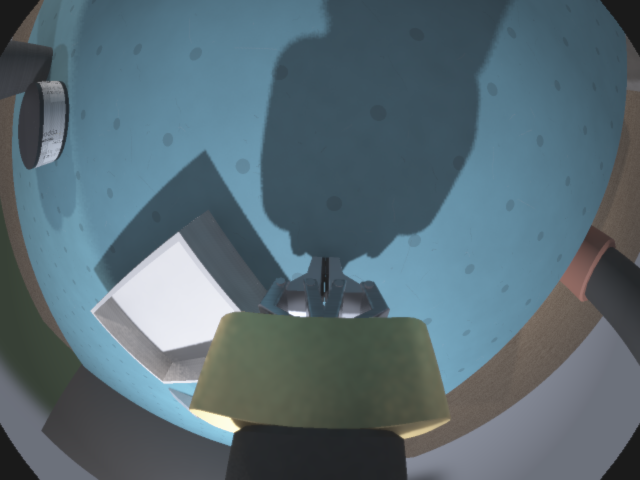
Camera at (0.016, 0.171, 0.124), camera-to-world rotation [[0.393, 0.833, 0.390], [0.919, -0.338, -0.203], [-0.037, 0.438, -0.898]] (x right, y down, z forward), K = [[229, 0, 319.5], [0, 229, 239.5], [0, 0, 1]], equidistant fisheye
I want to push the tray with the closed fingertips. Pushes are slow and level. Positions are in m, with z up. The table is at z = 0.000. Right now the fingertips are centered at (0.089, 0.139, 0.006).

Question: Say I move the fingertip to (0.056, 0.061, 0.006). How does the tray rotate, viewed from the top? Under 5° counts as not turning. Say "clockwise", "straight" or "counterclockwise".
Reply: counterclockwise
